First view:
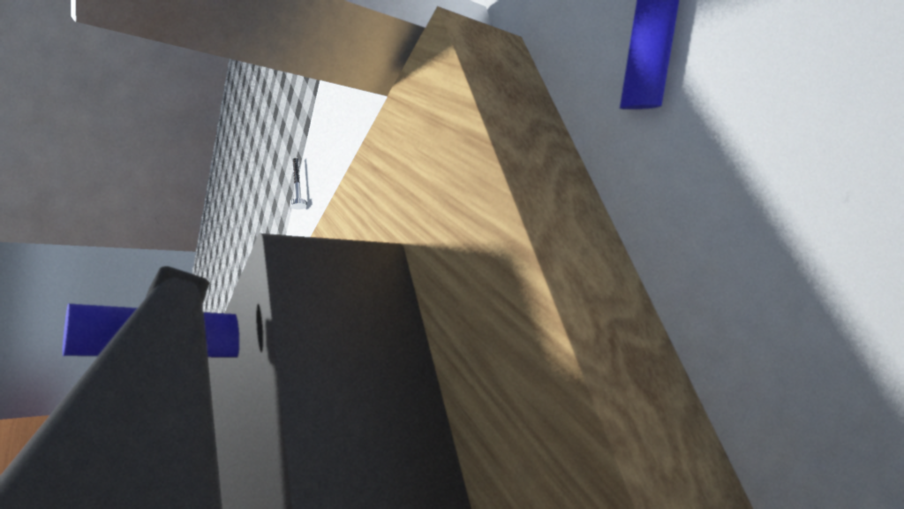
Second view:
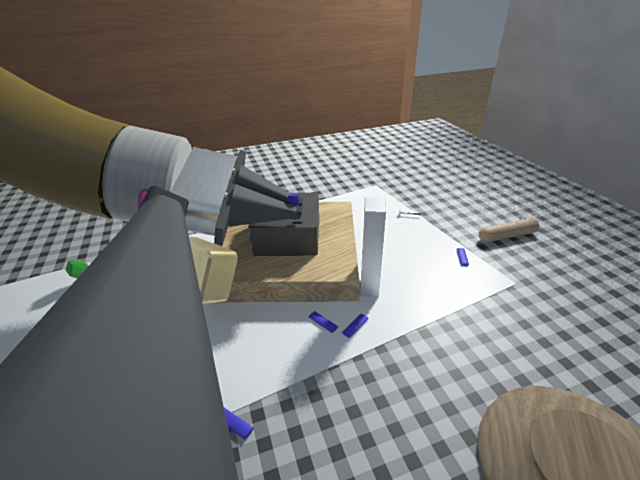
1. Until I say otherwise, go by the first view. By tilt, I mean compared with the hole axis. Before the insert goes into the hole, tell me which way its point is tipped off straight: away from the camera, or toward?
Away
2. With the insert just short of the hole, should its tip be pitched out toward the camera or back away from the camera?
Out toward the camera
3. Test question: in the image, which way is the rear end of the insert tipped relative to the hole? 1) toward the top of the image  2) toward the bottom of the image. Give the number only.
1
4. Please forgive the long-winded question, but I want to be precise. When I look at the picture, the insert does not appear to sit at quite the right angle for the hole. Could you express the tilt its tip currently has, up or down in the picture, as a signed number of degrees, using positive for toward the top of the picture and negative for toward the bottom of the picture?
-4°
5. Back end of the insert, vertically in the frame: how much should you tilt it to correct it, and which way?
4°, down
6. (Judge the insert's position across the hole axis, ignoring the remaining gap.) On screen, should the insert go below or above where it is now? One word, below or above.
above
